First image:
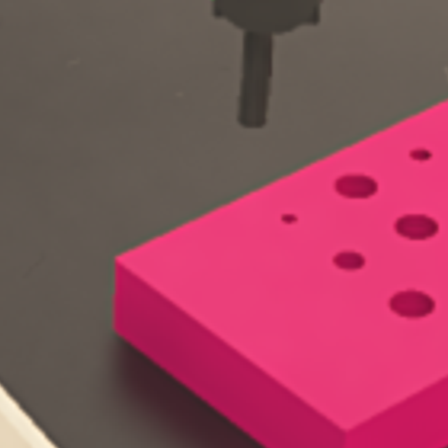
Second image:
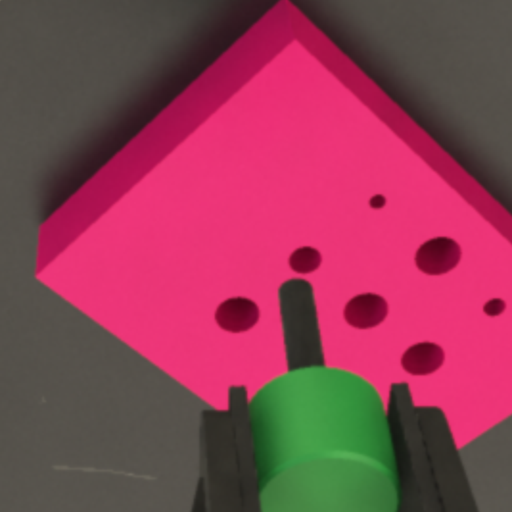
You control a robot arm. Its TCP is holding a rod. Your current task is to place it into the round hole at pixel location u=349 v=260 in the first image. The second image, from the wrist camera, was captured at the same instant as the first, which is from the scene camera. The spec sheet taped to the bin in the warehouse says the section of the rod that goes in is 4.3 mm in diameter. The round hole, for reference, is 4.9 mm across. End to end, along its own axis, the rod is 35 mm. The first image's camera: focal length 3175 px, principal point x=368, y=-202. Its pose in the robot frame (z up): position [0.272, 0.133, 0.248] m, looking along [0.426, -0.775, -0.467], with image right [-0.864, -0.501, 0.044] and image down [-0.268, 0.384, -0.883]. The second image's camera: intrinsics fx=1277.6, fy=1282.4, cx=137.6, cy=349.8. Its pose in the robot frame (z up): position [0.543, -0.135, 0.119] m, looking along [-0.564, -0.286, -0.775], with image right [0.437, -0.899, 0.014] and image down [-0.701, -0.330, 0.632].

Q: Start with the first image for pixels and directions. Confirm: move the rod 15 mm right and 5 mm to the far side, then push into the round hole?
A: Not yet. Tilt the rod's tail end 2° left, pivoting on its leading end. Then make that move, and push it straight in.
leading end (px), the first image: x=252, y=119
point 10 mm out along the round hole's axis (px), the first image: x=352, y=205
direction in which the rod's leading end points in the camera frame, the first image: [-0.08, 0.87, 0.48]
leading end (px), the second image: x=295, y=291
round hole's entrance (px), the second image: x=305, y=260
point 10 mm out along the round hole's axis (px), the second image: x=313, y=301
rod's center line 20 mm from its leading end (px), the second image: x=312, y=406
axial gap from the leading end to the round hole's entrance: 27 mm
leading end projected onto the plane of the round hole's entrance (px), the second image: x=273, y=173
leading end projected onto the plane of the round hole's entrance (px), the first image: x=247, y=275

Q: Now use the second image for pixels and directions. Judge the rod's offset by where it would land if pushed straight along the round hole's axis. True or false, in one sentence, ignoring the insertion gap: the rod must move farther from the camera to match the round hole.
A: True, it must move farther from the camera.

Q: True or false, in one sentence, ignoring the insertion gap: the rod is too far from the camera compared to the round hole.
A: False, it is not too far from the camera.

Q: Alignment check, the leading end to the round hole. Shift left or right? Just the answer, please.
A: right

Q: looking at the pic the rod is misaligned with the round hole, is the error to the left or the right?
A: to the left
